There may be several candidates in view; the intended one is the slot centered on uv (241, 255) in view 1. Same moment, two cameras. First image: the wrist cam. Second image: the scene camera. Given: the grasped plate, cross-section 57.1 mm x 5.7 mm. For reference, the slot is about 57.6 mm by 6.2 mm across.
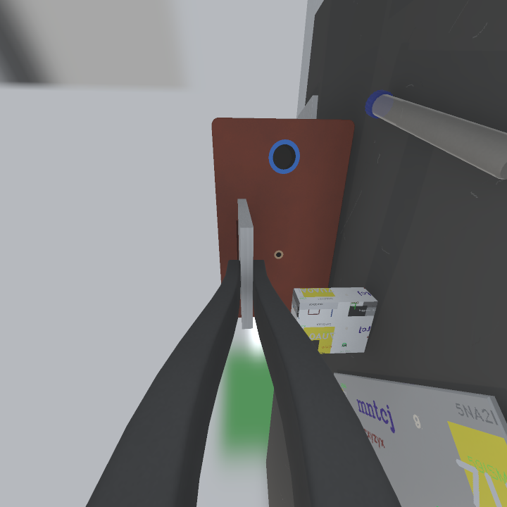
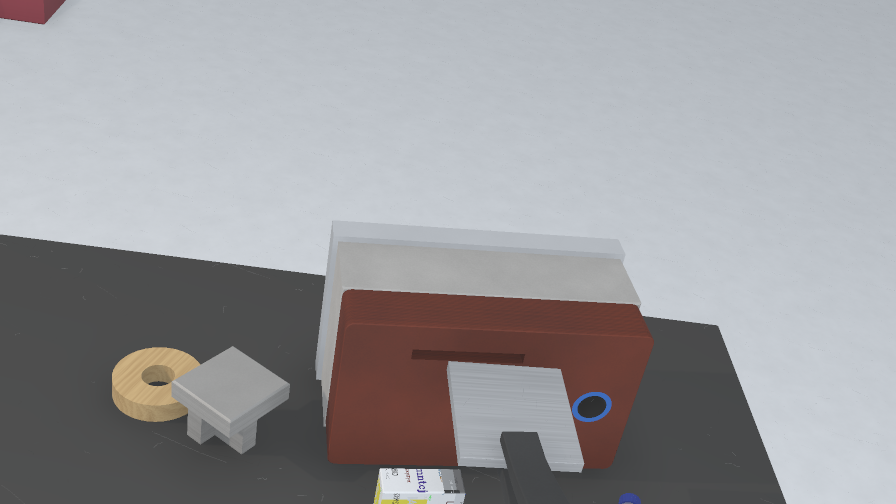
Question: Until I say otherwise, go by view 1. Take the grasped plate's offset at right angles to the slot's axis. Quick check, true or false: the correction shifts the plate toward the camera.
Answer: False

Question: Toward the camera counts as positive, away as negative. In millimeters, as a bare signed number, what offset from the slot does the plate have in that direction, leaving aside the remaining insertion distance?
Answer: 17.3

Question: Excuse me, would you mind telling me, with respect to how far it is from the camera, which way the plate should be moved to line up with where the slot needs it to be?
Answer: Farther from the camera

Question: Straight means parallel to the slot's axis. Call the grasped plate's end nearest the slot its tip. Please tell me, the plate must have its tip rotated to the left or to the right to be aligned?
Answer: To the right.

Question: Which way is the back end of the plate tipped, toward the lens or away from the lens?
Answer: Away from the lens

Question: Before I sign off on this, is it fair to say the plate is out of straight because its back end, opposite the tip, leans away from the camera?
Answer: Yes
